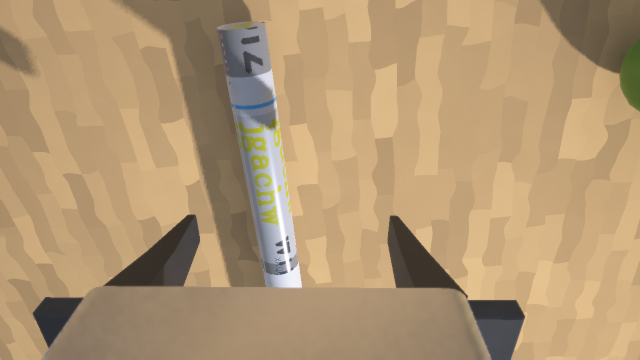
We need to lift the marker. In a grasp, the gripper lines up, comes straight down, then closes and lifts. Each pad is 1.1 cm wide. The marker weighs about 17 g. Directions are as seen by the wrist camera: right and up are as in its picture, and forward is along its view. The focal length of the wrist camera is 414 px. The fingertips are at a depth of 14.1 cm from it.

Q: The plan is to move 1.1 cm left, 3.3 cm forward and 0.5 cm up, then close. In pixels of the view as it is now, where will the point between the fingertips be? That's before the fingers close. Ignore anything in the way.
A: [272, 207]

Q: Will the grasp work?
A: Yes.
